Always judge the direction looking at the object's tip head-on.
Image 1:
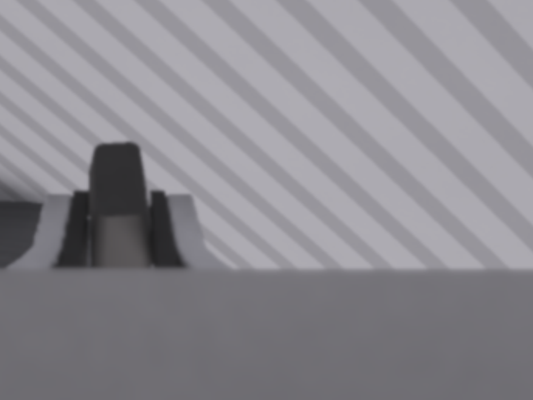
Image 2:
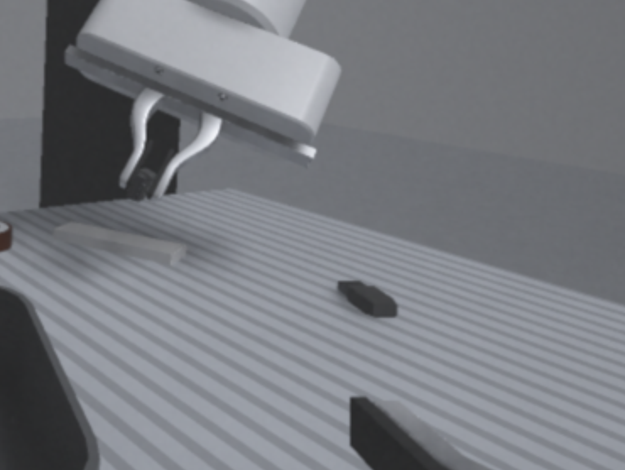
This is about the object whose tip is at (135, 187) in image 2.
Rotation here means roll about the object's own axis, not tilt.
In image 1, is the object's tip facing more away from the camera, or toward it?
Away
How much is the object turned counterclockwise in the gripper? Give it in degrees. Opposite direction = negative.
-4.1
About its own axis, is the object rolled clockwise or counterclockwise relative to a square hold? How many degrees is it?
4.1° clockwise
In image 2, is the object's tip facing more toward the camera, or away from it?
Toward
